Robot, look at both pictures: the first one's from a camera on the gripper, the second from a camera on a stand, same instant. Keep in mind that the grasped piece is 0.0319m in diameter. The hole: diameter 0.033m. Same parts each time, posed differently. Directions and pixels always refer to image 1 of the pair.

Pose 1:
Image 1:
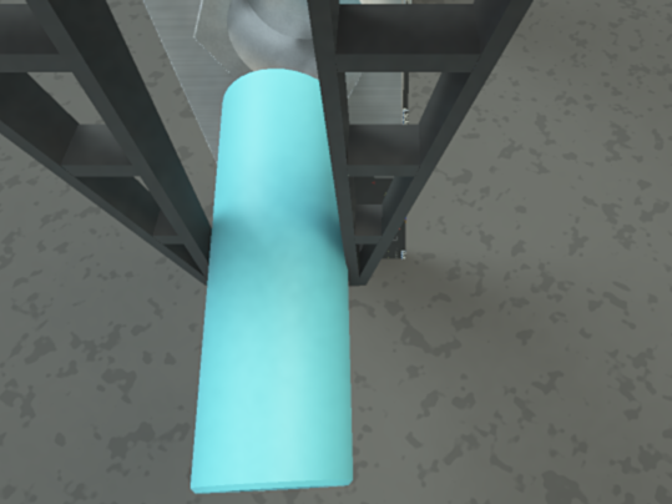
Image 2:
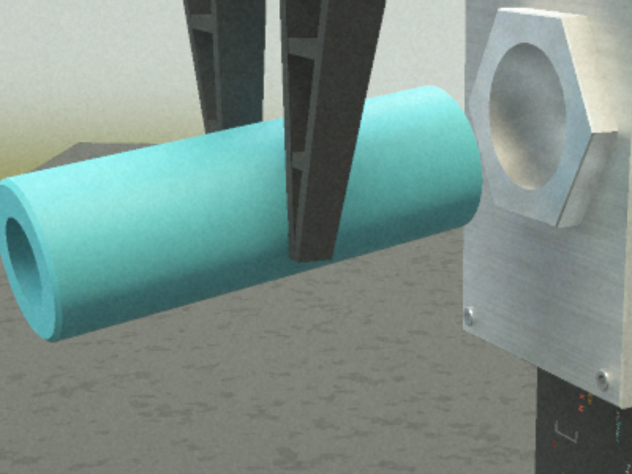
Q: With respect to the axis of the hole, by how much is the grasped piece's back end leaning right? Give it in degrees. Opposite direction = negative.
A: 6
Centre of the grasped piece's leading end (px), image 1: (284, 115)
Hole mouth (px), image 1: (288, 37)

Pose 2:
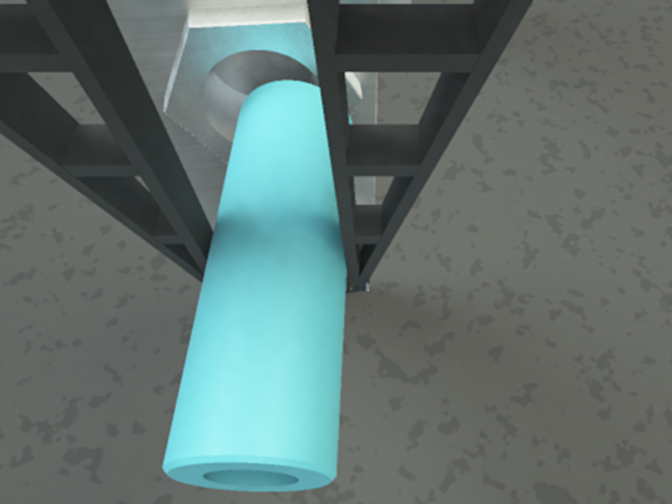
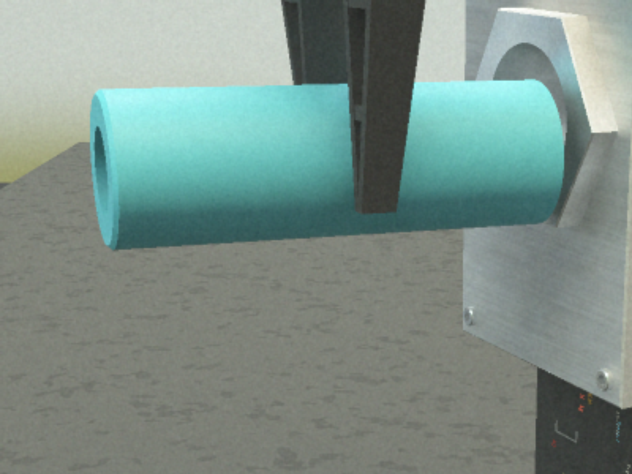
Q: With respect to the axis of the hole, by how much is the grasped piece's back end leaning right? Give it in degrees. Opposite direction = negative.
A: -9
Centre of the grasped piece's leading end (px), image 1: (297, 129)
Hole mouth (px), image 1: (265, 105)

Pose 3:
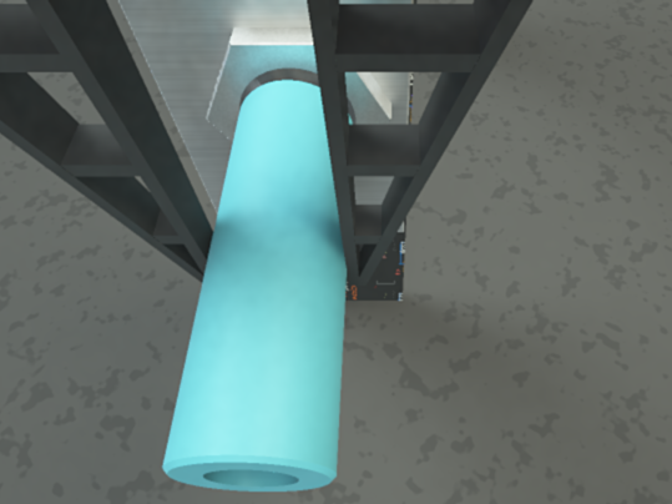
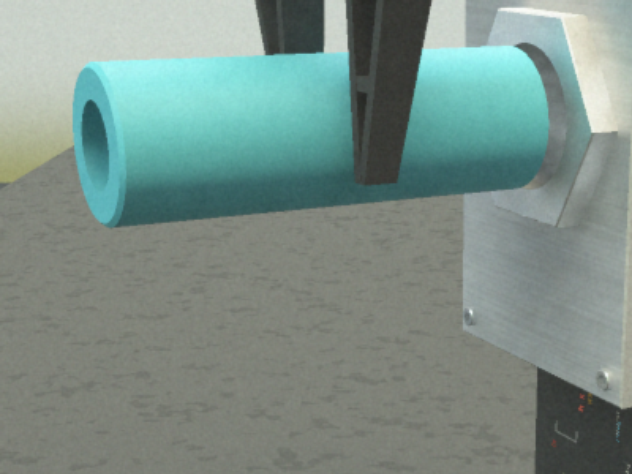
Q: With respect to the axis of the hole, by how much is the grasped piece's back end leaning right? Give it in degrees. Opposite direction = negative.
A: 0
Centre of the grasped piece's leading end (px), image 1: (297, 129)
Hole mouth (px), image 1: (298, 119)

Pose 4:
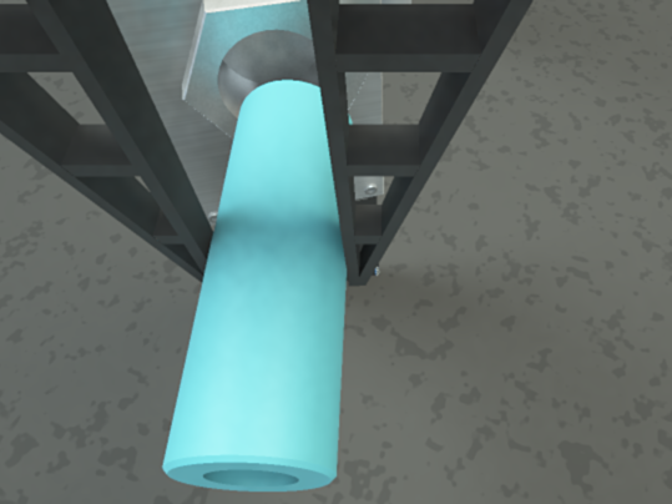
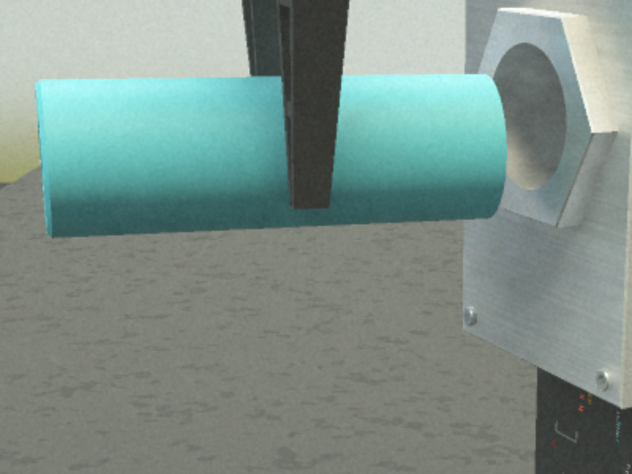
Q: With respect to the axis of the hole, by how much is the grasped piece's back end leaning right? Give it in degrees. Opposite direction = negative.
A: -13
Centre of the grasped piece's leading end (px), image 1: (297, 129)
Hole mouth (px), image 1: (278, 85)

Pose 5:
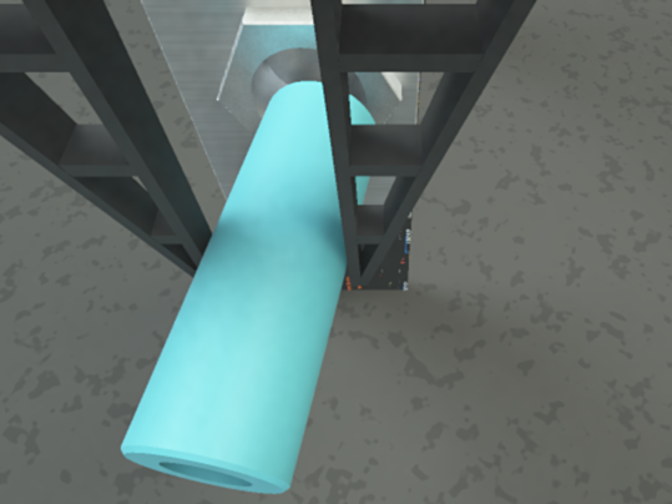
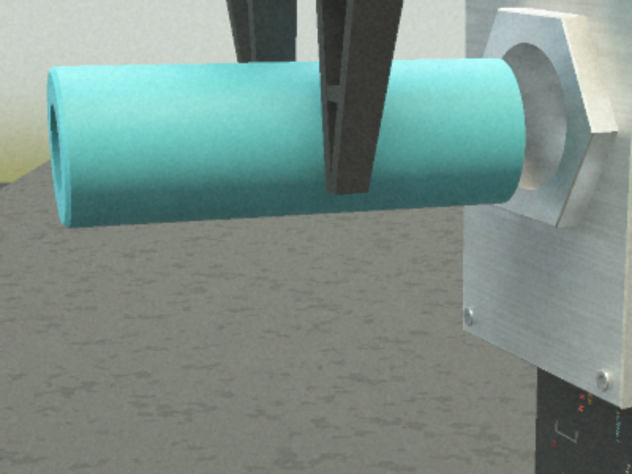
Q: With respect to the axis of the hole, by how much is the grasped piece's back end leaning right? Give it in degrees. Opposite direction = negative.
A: -10
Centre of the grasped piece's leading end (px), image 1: (322, 131)
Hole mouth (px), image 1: (309, 100)

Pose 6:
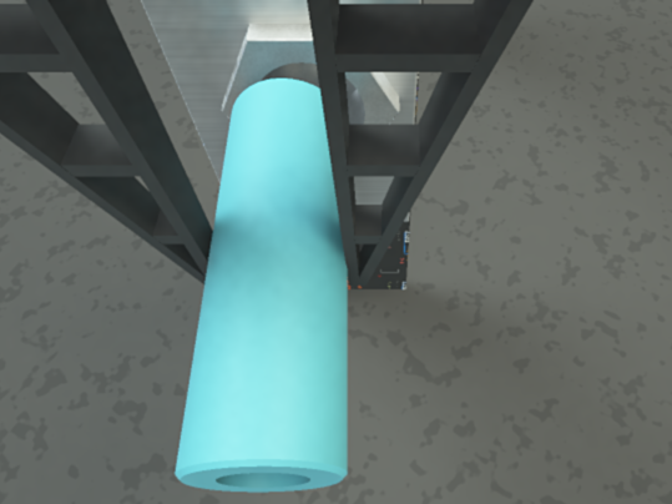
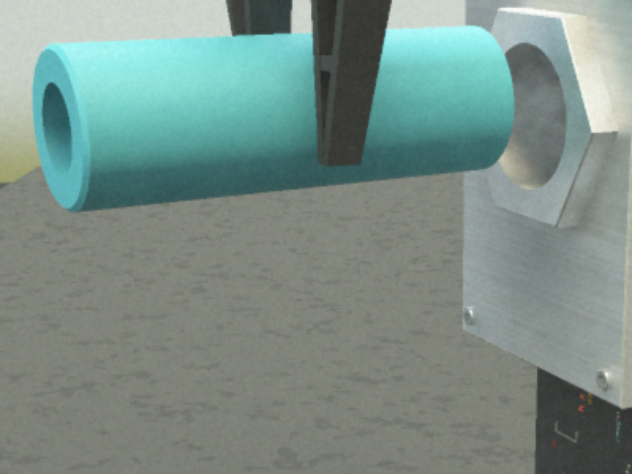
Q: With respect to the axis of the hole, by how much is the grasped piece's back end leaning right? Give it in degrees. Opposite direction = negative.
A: 2
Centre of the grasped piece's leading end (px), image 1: (290, 127)
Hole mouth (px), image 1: (310, 111)
